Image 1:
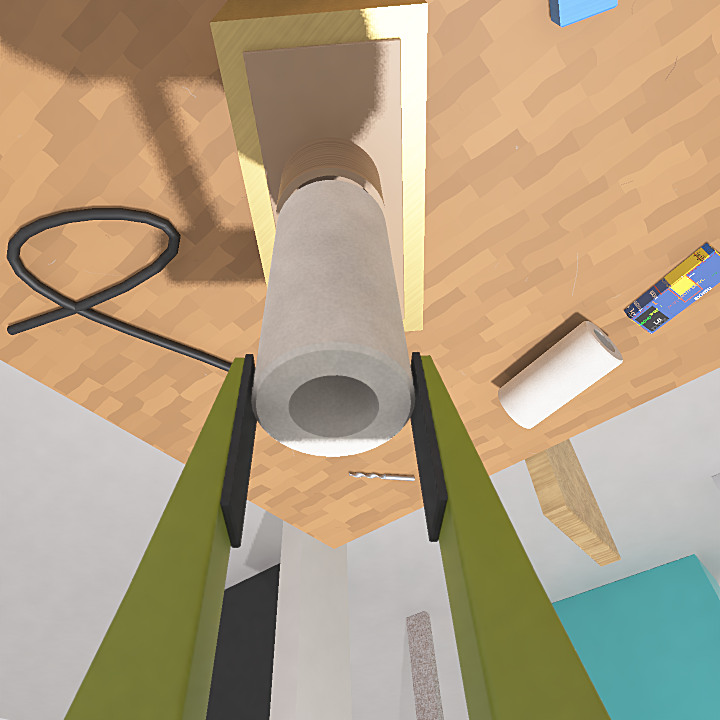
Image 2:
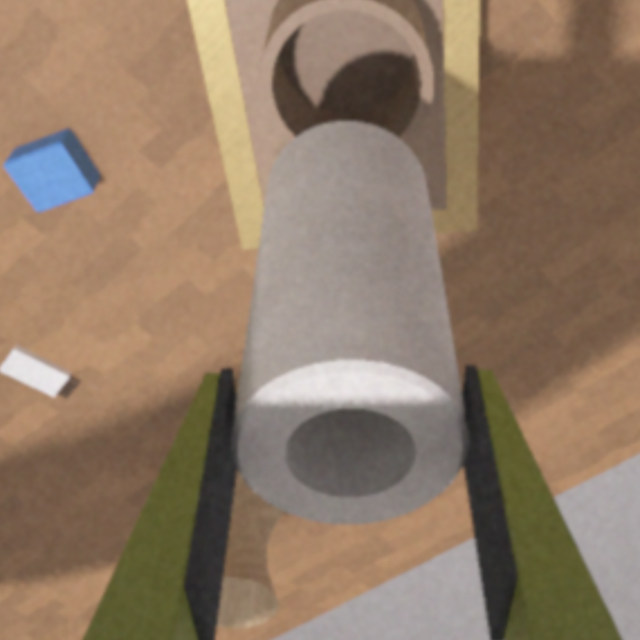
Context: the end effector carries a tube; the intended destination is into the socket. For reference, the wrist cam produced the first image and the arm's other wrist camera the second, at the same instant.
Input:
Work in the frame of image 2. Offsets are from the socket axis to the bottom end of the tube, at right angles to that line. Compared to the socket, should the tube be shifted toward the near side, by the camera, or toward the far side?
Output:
Toward the near side, 12.4 mm.
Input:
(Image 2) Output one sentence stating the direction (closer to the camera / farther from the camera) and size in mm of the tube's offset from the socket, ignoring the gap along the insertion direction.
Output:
The tube is 12.4 mm farther from the camera.
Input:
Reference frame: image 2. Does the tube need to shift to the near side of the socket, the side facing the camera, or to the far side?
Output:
near
